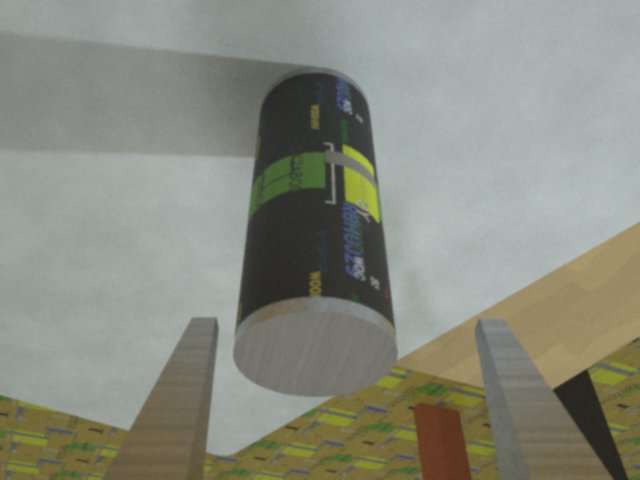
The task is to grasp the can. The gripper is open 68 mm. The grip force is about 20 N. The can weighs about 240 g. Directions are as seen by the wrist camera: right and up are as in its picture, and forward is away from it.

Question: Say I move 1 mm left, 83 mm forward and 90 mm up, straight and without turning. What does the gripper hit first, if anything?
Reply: The can

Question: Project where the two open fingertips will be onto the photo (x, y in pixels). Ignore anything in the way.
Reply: (252, 72) and (417, 74)

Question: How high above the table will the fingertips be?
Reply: 22 mm

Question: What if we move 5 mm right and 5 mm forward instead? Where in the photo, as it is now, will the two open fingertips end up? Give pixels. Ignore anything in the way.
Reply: (241, 319) and (491, 320)

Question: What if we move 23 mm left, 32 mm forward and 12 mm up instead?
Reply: (164, 270) and (376, 271)
